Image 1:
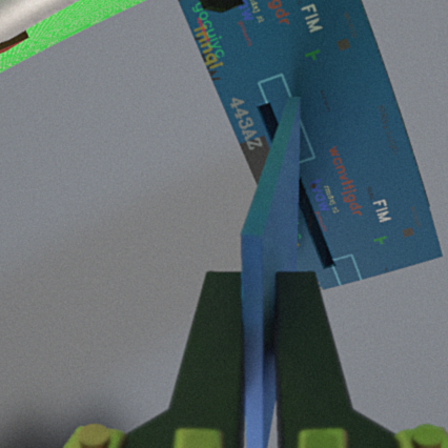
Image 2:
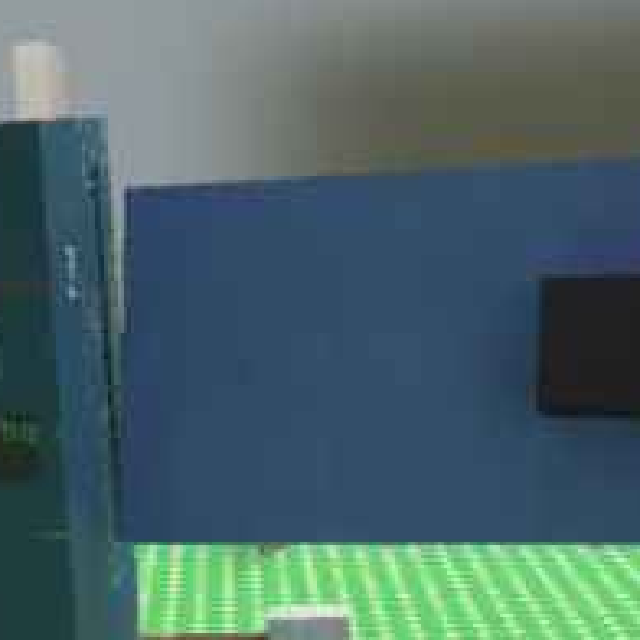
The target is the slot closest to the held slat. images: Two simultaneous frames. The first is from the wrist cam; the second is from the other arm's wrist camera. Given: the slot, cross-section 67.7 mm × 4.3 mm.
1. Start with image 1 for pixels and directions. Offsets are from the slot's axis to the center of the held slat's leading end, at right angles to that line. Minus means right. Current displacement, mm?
2.1 mm
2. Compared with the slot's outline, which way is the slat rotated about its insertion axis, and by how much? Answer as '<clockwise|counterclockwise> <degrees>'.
clockwise 22
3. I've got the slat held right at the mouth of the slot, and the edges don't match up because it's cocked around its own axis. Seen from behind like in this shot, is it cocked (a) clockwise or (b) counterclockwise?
a
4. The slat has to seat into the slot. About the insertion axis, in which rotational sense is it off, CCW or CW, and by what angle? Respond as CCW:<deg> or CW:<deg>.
CW:22
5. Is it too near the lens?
Yes
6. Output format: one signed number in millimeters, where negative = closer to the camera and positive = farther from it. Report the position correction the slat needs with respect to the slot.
1.2
